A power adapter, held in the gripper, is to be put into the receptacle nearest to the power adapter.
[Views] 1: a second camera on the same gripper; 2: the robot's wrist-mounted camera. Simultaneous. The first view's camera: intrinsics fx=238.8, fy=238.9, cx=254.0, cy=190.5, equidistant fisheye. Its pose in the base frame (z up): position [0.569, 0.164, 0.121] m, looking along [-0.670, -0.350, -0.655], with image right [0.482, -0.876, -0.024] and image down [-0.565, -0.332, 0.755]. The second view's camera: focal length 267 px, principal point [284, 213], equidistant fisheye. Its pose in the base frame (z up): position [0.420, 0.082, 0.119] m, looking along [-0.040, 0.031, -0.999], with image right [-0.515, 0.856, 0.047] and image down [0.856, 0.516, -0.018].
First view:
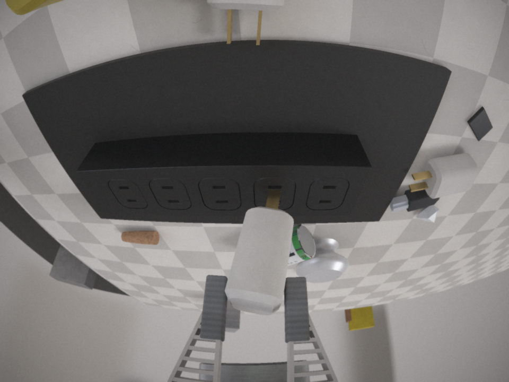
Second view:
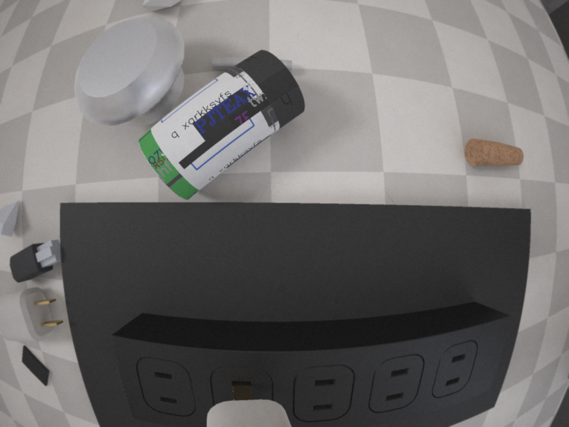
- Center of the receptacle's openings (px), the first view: [274, 195]
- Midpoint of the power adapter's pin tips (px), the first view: [274, 197]
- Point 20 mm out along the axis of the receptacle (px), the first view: [275, 225]
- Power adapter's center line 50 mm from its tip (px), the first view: [257, 283]
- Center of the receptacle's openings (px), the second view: [242, 397]
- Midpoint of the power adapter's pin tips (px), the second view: [241, 399]
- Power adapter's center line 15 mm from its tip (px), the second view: [245, 425]
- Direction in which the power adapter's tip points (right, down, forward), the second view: [-0.22, 0.02, 0.98]
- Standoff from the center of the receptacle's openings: 1.6 mm
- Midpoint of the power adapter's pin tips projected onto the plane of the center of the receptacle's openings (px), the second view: [242, 397]
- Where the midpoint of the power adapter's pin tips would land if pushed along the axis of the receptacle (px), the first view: [274, 195]

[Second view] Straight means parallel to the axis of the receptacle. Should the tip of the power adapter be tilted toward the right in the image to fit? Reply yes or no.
yes

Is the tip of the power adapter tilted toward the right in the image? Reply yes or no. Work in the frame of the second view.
no

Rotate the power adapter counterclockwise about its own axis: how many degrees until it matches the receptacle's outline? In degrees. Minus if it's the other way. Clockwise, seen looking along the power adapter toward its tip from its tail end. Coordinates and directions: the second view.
+2
